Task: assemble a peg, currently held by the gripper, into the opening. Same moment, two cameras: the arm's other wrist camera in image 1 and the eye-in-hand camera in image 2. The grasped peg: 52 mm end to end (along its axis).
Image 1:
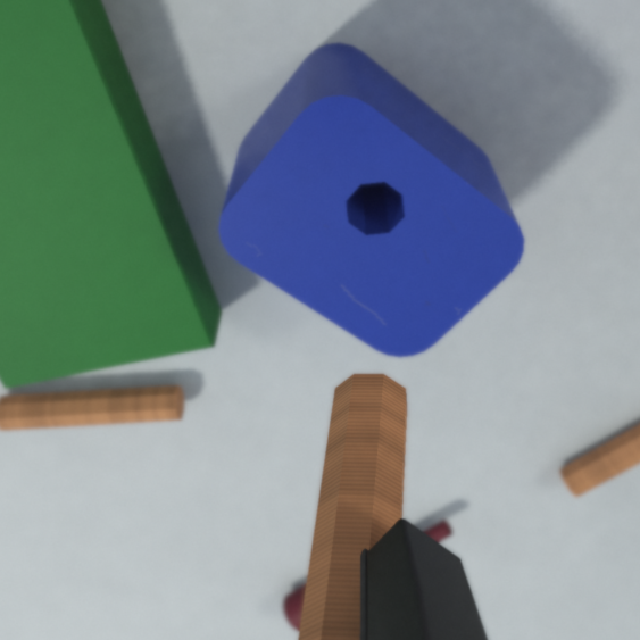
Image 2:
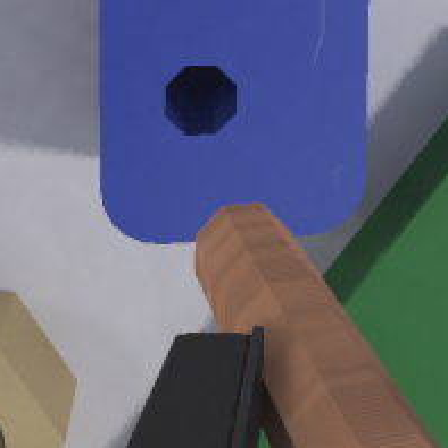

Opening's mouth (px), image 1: (375, 209)
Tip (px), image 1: (371, 395)
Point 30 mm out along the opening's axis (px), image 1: (384, 291)
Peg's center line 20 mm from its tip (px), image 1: (359, 523)
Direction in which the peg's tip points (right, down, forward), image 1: [0.09, -0.64, 0.76]
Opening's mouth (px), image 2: (200, 100)
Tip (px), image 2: (239, 246)
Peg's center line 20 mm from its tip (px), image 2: (289, 336)
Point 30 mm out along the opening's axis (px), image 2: (203, 163)
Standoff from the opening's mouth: 53.8 mm
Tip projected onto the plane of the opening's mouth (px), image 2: (223, 108)
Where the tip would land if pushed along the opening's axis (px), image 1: (358, 217)
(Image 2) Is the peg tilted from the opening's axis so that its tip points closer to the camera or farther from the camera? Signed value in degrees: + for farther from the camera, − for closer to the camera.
-1
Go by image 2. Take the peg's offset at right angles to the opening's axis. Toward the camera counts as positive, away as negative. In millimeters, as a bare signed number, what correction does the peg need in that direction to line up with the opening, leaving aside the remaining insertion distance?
1.6
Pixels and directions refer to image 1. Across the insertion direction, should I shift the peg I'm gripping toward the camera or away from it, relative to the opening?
I should shift it toward the camera.
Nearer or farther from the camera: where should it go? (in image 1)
nearer
